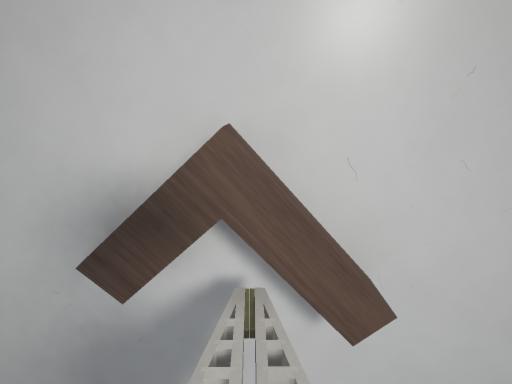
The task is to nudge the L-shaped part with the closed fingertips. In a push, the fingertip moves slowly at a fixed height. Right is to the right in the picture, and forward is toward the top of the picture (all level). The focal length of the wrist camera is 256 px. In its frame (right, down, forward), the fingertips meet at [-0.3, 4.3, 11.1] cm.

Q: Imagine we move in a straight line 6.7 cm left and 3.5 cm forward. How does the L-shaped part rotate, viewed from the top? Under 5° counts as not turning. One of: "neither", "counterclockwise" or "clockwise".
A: clockwise

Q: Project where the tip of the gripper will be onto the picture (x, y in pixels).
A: [75, 217]

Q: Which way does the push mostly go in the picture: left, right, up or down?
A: left

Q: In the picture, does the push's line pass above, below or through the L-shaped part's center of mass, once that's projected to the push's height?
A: Below it
